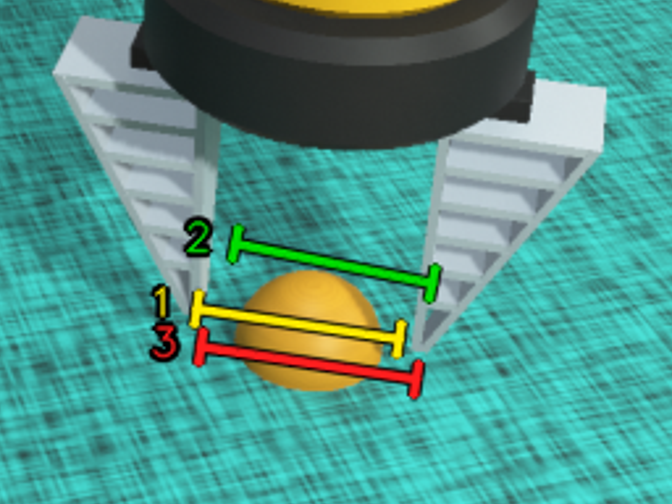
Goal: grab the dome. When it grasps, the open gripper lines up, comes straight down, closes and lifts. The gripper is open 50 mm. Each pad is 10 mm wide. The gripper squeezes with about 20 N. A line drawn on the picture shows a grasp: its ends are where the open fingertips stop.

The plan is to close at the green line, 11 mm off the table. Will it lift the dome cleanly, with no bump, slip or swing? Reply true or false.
false
